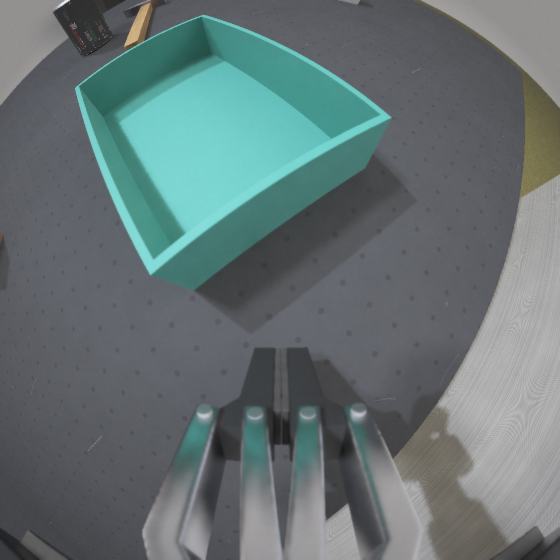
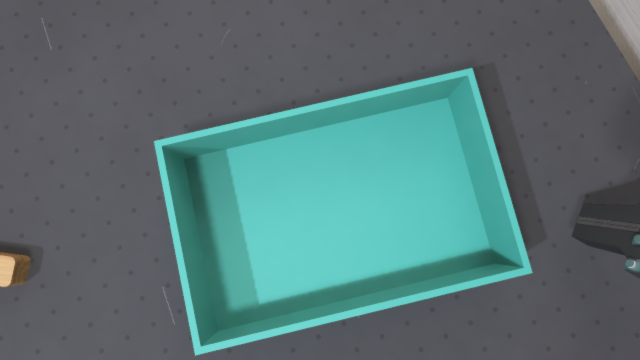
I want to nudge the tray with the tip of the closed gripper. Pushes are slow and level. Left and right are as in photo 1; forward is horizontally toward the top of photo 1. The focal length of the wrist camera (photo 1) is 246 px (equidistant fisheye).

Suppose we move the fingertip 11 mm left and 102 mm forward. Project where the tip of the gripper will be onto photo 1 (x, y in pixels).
(261, 166)

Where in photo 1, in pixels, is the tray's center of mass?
(194, 110)

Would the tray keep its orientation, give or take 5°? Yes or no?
No

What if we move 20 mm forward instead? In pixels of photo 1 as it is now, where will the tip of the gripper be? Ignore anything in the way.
(281, 320)

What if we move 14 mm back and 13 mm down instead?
(281, 386)

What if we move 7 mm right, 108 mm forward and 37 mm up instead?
(297, 108)

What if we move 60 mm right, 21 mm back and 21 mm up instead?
(419, 411)

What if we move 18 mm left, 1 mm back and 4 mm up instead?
(240, 367)
